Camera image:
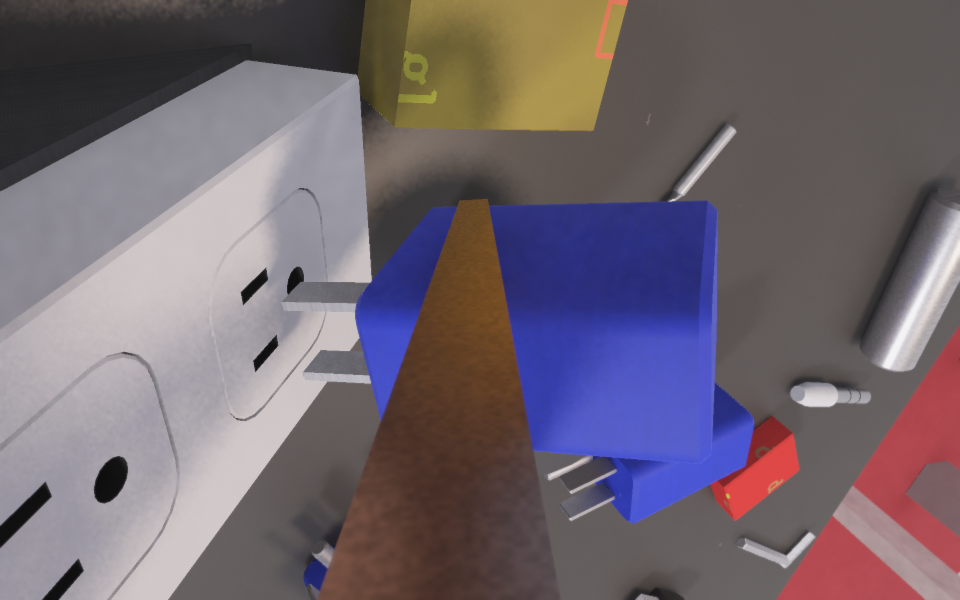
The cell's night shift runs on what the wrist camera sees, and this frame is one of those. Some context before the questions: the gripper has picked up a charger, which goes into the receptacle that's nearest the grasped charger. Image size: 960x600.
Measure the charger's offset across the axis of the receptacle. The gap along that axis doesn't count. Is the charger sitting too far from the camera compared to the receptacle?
Yes
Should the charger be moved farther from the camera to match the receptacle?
No
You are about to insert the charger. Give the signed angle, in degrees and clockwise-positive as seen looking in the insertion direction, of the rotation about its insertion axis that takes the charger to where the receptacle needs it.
-2.7°
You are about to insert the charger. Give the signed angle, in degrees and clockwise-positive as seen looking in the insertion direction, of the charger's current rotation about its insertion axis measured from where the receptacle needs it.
+2.7°
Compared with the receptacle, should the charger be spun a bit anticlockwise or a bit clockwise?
anticlockwise
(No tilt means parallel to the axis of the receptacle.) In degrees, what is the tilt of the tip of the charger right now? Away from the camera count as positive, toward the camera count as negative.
+5.8°
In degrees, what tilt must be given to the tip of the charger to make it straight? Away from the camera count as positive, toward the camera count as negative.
-5.8°
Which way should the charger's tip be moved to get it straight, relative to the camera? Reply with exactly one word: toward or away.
toward
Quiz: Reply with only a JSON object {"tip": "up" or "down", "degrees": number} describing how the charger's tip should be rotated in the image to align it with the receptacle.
{"tip": "up", "degrees": 9.4}
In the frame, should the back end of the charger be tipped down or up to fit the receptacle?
down
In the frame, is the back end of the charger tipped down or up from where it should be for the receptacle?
up
